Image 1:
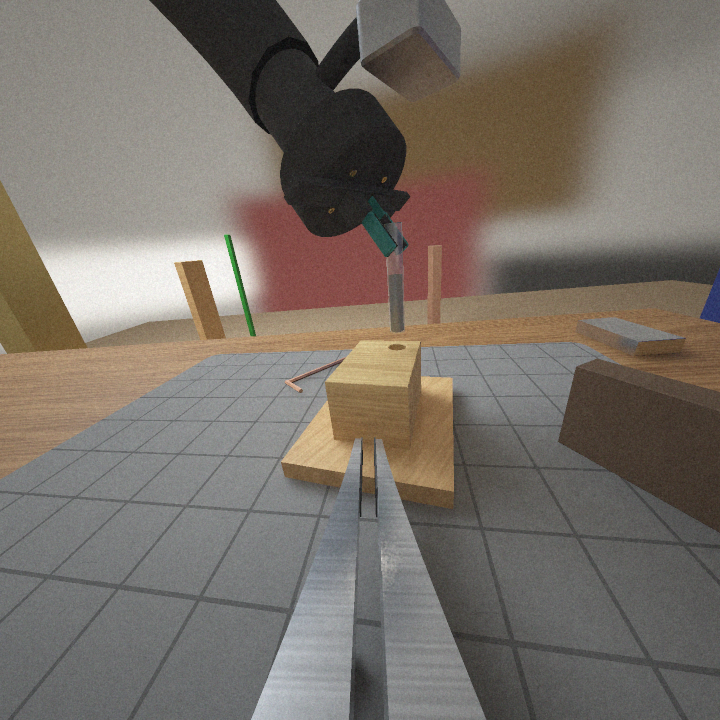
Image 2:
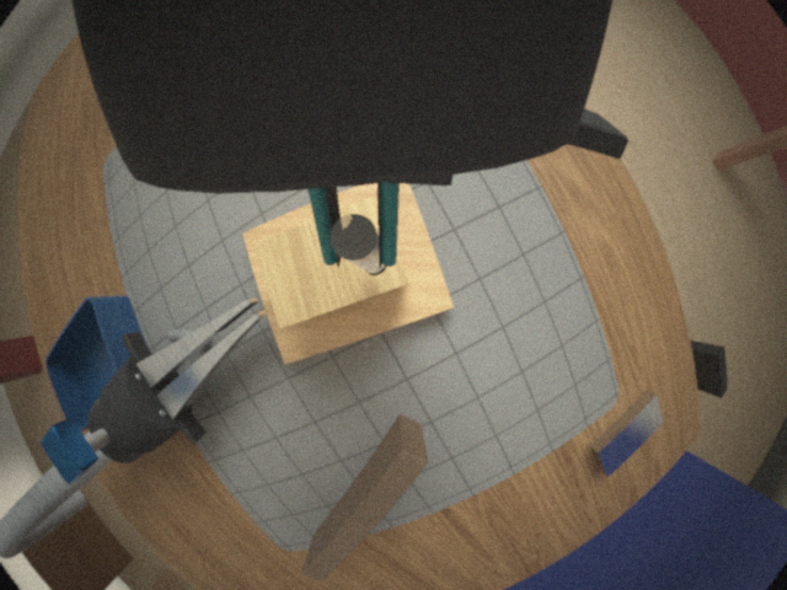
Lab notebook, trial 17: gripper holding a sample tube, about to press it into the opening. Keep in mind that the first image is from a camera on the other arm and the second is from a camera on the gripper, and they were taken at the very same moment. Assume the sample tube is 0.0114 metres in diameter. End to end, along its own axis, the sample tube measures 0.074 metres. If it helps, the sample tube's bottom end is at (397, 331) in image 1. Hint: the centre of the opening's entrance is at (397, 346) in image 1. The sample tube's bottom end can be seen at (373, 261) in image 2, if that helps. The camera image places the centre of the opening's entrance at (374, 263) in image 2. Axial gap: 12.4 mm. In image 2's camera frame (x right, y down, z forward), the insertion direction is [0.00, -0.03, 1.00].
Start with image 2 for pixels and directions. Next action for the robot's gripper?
It's lined up and straight, so slide it straight in.
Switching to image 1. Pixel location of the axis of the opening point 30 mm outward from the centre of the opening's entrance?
(396, 308)
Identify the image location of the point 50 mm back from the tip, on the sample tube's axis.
(394, 262)
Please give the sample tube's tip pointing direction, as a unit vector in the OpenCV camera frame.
[0.09, 0.92, 0.39]
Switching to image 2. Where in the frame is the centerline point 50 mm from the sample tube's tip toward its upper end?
(363, 249)
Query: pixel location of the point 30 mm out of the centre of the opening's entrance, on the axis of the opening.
(370, 257)
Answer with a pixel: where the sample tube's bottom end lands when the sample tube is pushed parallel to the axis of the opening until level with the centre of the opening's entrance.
(375, 263)
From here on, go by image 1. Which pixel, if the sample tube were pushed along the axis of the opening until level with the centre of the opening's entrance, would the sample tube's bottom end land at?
(398, 346)
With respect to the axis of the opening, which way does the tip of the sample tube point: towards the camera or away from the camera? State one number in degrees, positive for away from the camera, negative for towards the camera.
0
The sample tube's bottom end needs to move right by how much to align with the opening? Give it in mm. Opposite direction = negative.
0
